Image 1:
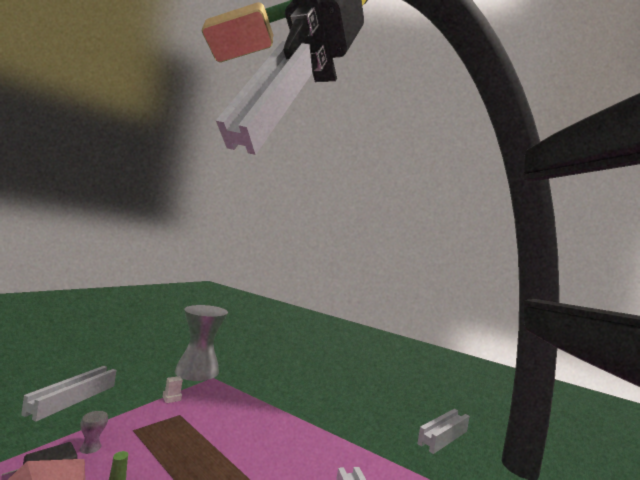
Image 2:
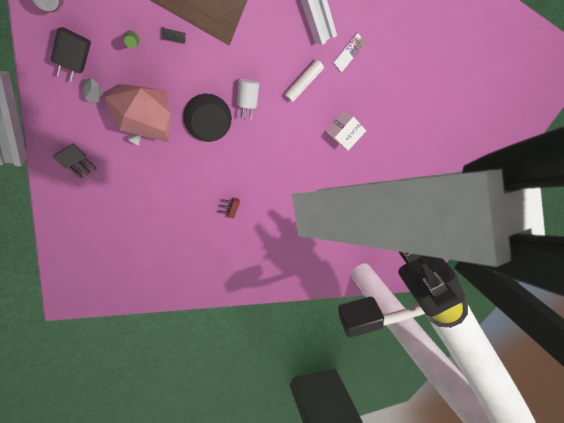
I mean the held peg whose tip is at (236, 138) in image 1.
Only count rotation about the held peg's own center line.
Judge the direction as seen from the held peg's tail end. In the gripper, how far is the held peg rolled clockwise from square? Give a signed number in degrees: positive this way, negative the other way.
-10.4
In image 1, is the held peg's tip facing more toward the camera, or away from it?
Toward
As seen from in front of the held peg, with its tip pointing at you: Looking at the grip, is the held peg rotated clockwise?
Yes
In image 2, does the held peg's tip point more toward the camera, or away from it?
Away
